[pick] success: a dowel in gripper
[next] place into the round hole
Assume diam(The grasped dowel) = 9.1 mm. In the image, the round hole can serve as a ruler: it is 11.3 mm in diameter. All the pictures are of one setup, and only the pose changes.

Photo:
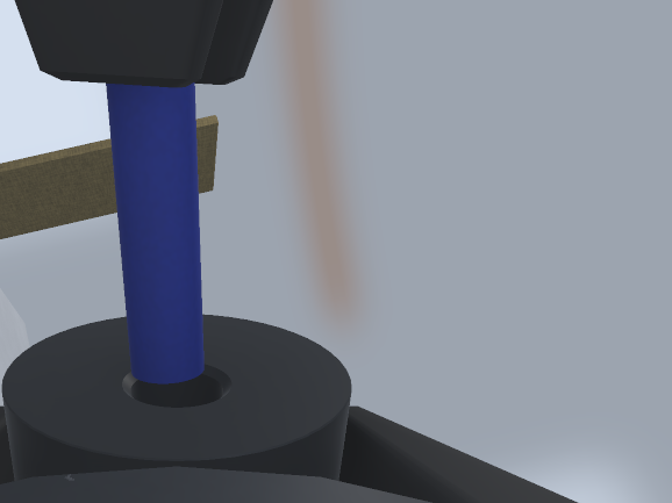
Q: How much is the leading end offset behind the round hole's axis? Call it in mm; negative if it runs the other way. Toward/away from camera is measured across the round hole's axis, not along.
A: 2.4

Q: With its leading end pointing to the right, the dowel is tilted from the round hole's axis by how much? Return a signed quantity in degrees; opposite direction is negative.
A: 2.8

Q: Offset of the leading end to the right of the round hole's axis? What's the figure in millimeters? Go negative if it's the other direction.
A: -1.1

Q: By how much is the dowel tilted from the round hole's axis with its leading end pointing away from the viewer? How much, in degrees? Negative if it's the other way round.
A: -1.9

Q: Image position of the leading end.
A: [167, 369]

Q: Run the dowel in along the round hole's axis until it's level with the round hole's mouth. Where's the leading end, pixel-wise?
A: [167, 374]

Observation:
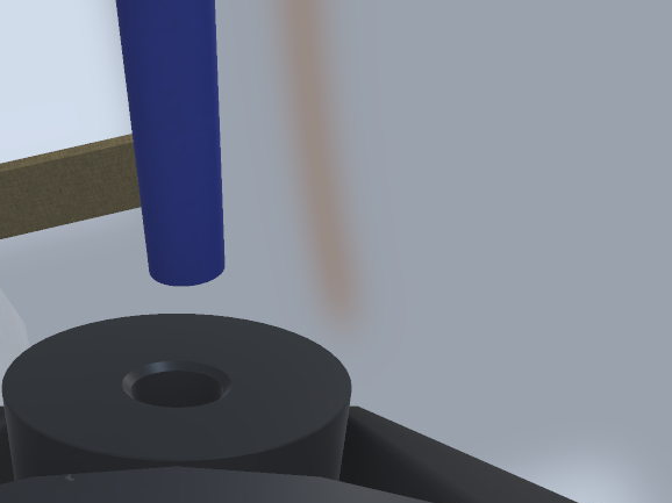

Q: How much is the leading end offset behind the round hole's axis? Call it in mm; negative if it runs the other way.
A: 5.1

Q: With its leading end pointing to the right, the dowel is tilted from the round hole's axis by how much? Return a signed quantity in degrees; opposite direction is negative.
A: 4.7

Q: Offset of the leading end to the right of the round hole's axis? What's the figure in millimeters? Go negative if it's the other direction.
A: 1.1

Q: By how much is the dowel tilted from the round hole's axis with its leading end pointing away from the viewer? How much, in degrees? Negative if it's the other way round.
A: 12.1

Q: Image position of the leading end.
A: [186, 267]

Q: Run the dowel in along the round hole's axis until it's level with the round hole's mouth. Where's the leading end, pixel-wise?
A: [186, 365]

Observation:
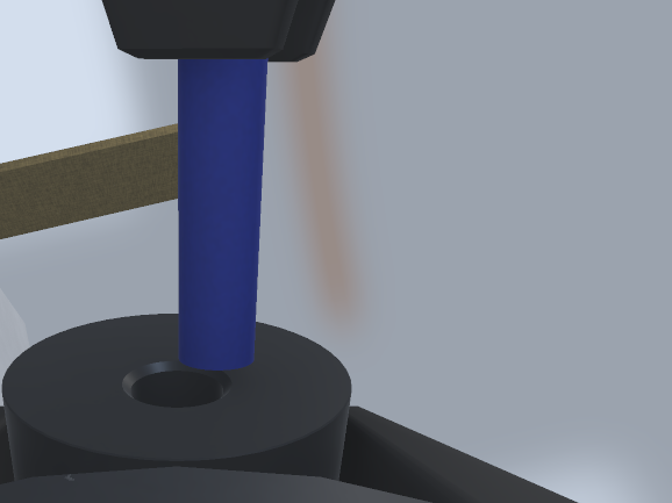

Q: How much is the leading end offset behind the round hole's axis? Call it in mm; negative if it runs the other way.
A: 1.2

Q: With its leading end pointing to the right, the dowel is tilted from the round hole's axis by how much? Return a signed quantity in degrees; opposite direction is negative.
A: 0.4

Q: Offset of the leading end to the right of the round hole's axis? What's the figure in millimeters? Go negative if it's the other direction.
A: 4.7

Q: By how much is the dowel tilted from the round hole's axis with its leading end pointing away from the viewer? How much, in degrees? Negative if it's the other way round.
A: -5.1

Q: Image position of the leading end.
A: [216, 358]

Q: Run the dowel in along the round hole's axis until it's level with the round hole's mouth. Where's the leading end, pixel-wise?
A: [215, 379]

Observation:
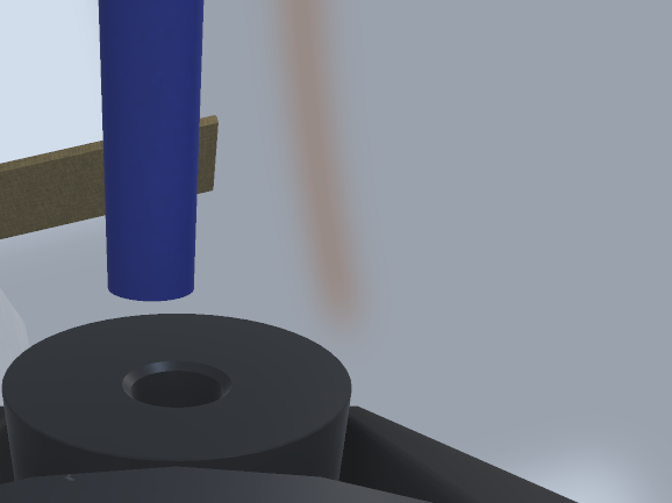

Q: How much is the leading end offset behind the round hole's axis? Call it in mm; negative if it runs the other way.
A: -4.4

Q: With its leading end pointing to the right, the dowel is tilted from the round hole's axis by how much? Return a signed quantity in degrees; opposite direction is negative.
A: -1.2

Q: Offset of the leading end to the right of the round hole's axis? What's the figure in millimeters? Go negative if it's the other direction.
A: -2.8

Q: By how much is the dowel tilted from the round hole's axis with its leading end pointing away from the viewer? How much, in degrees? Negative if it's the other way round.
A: 0.7

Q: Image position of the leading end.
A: [151, 287]

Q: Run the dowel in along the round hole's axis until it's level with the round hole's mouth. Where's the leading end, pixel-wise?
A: [153, 398]

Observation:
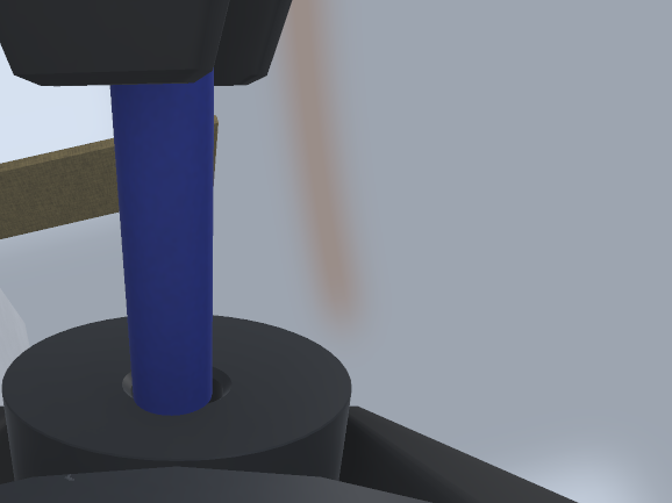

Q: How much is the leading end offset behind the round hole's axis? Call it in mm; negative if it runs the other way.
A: -4.3

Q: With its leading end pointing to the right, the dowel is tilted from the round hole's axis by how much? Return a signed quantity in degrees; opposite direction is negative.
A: 1.5

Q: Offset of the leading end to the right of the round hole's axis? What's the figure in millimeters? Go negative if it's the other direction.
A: -0.5

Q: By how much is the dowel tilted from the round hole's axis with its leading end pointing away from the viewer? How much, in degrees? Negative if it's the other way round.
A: 5.5

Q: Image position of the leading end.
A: [172, 393]

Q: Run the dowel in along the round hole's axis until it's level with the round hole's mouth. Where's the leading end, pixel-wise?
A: [172, 398]

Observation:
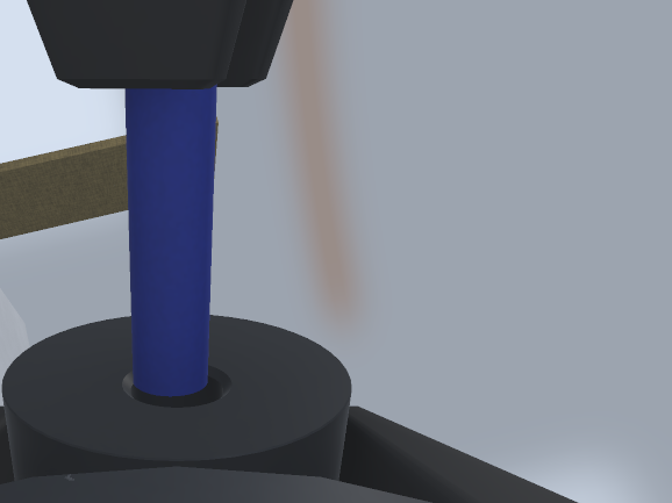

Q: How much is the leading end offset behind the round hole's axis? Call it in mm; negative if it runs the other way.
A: 0.3

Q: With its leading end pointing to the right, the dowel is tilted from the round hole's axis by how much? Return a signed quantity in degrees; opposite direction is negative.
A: -0.4

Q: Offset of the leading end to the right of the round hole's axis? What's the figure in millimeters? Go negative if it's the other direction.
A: -0.8

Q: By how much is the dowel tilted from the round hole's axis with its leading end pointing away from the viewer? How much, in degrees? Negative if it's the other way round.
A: -0.4

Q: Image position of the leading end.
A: [170, 380]

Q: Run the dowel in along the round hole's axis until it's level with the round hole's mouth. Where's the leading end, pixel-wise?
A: [170, 381]

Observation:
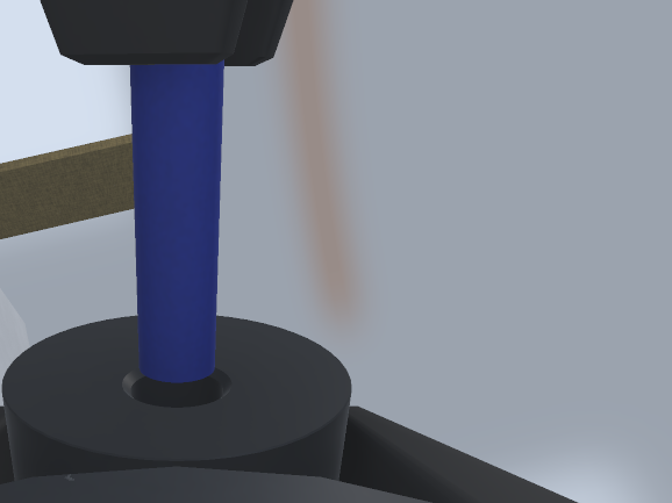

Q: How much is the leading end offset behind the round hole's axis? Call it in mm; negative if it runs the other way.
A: 0.0

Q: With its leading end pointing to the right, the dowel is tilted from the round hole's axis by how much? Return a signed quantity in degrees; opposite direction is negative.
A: 0.0

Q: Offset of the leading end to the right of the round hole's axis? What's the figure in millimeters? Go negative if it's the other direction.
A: 0.0

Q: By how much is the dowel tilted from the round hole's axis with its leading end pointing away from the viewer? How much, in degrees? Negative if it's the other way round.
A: 0.0

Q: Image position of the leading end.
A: [176, 366]

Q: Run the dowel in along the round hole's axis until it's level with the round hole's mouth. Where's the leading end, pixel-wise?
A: [176, 382]

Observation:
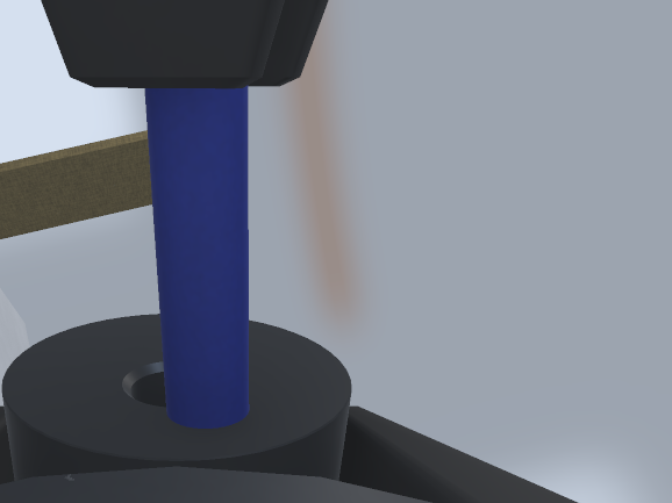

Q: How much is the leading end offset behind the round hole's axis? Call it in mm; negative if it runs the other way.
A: -7.8

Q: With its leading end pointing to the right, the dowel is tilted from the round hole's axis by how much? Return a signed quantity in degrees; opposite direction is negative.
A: 3.1

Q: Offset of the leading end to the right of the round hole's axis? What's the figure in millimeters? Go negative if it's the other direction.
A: 3.6

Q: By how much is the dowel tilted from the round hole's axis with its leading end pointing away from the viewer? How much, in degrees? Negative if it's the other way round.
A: -1.6

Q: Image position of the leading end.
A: [207, 409]

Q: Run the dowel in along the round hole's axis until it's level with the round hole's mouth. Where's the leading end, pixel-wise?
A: [207, 413]
